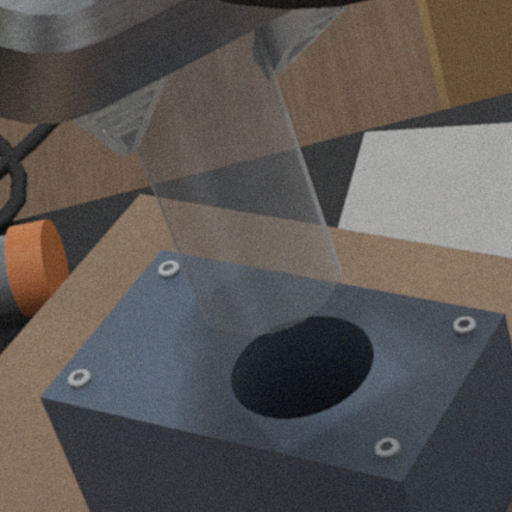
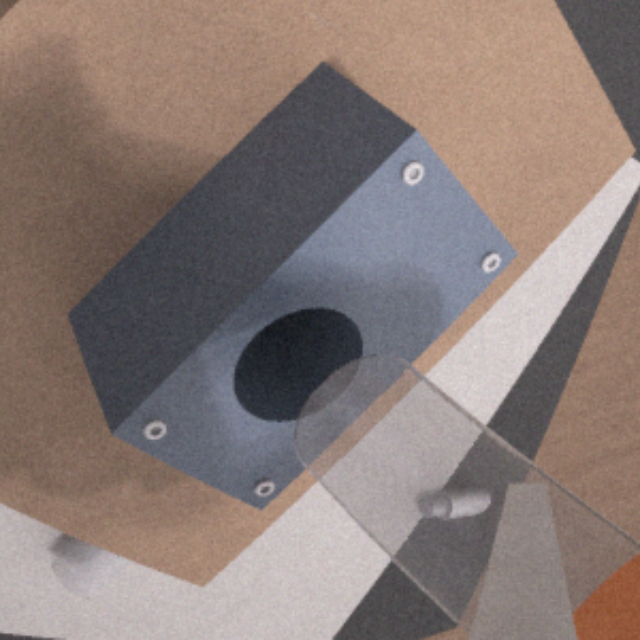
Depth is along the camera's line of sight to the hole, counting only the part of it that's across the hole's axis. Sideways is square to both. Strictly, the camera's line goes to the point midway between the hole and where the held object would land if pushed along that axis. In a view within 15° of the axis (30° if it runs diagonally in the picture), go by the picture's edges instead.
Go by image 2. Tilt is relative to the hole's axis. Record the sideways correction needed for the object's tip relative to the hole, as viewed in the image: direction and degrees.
Right, 5.8°
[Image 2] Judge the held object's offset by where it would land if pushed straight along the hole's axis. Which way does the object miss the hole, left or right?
right
